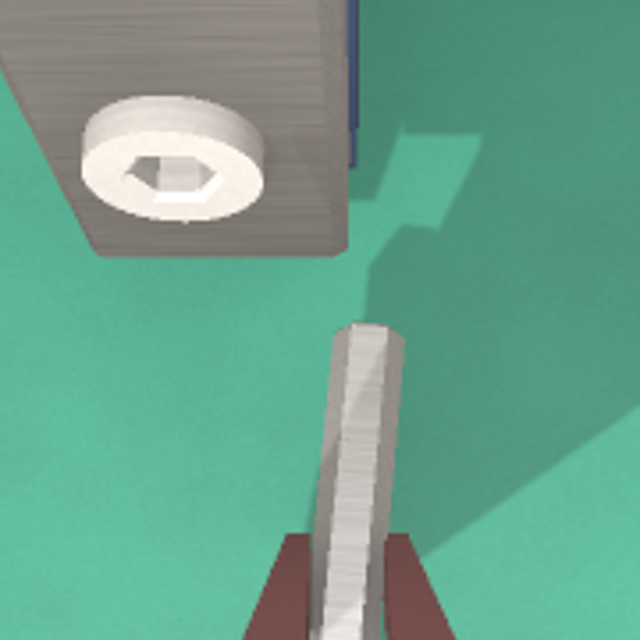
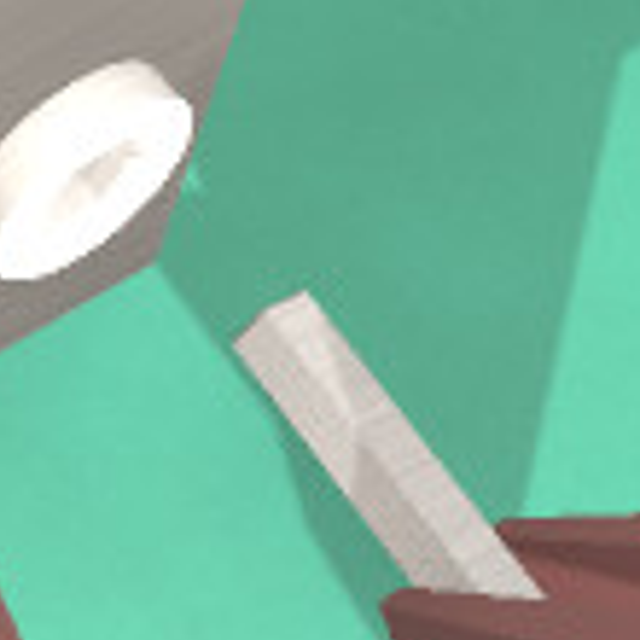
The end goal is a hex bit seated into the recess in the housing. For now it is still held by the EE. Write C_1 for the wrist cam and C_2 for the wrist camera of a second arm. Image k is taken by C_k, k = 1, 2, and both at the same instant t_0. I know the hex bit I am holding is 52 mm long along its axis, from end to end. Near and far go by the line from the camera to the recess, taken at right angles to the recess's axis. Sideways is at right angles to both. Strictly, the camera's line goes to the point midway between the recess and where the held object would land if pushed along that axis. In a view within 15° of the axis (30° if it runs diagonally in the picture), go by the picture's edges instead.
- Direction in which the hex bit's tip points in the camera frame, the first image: [0.10, -0.97, 0.23]
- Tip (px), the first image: [369, 332]
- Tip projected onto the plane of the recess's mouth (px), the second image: [224, 270]
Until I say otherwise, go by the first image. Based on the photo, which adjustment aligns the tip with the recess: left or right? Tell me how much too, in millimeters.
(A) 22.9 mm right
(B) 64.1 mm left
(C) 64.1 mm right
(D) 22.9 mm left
D
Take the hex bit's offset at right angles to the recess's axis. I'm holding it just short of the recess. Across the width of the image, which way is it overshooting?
To the right.
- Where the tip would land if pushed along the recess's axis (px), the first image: [370, 286]
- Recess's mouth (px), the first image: [172, 179]
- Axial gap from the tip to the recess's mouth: 6.2 mm
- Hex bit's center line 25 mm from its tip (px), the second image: [446, 549]
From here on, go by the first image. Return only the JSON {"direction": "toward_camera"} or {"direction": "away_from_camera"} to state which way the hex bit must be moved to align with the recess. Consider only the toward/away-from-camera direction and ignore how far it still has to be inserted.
{"direction": "toward_camera"}
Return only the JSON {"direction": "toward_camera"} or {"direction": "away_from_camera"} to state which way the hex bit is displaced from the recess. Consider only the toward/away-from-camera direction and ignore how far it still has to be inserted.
{"direction": "away_from_camera"}
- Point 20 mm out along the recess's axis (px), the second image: [264, 381]
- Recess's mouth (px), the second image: [93, 191]
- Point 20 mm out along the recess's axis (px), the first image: [162, 359]
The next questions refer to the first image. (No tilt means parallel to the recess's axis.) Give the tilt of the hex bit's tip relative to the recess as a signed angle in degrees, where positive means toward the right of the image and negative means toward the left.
+4.3°
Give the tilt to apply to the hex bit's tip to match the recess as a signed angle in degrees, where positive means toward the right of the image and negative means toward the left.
-4.3°
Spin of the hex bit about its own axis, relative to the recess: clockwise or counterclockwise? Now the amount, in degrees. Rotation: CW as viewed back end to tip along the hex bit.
Clockwise, 1.2 degrees
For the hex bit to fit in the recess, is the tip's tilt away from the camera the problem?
No
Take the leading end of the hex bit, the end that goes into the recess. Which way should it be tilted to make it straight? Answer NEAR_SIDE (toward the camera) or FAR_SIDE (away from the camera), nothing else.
FAR_SIDE
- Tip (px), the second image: [270, 320]
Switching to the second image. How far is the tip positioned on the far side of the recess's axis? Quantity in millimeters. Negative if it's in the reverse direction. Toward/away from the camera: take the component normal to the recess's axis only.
34.1
